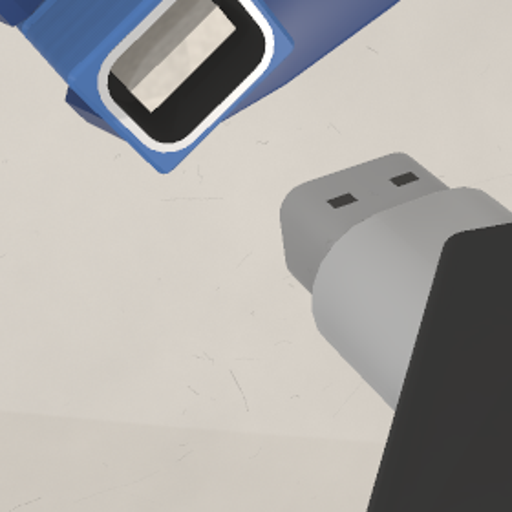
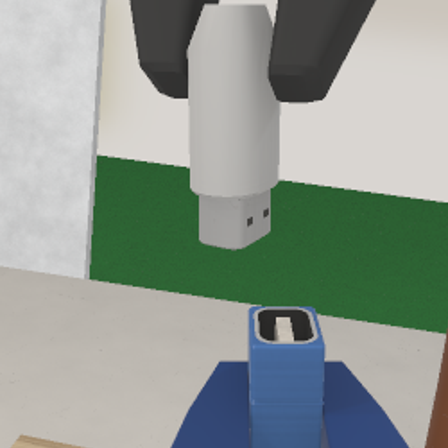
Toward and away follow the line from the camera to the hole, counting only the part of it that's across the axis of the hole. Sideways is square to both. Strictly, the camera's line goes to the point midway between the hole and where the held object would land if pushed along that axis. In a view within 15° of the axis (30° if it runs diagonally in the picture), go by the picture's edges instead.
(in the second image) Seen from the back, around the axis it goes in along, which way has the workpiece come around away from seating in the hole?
Clockwise

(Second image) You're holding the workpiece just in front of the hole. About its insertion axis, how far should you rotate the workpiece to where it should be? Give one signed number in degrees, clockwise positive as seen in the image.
-31°

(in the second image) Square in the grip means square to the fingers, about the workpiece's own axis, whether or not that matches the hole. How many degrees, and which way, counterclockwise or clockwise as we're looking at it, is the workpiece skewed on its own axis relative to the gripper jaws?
15 degrees clockwise

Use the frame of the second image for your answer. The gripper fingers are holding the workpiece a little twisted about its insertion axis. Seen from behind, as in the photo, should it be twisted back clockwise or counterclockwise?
Counterclockwise

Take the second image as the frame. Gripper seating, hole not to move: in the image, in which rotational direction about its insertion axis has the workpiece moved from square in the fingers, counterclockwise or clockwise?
Clockwise

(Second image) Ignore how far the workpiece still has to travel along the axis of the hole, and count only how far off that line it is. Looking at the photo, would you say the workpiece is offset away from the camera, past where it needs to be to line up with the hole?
No

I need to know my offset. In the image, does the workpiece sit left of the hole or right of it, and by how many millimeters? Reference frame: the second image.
Left of it, 8 mm

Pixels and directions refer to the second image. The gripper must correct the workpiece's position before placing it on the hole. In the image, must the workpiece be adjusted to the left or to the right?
To the right
